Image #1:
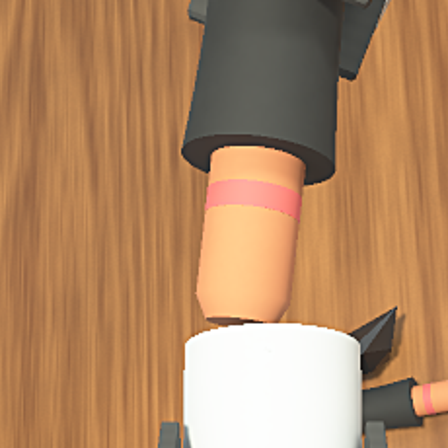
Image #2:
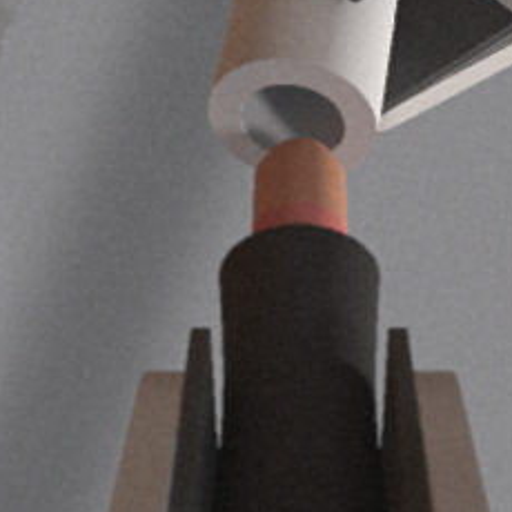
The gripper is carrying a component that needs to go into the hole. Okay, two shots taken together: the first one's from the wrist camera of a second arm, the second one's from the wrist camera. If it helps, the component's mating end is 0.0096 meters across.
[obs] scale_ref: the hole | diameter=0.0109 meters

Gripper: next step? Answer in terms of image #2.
Tilt the component's tail end 7 degrees left and 8 degrees farther from the camera, pivoting on its tip. Shift the component 2 mm left and 3 mm closer to the camera. Then slide it straight in.
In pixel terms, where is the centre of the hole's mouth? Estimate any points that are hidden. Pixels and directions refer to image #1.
(272, 349)
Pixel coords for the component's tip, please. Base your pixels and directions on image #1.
(240, 323)
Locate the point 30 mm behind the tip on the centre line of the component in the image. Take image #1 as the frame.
(273, 30)
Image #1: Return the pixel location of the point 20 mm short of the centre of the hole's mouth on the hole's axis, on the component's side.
(272, 165)
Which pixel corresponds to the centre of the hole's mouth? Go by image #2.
(292, 123)
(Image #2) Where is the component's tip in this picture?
(299, 163)
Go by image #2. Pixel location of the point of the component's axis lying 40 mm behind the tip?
(299, 491)
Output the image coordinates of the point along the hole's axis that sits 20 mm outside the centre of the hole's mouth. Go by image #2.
(261, 279)
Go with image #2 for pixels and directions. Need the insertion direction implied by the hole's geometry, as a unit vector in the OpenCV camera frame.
[0.14, -0.86, 0.49]
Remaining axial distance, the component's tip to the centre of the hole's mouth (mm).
2 mm
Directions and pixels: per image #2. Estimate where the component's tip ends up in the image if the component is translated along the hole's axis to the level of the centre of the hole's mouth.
(302, 146)
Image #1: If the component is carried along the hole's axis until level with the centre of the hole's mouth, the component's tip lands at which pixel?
(240, 346)
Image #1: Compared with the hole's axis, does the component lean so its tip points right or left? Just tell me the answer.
left
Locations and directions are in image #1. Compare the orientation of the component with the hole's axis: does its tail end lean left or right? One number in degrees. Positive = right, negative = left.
6
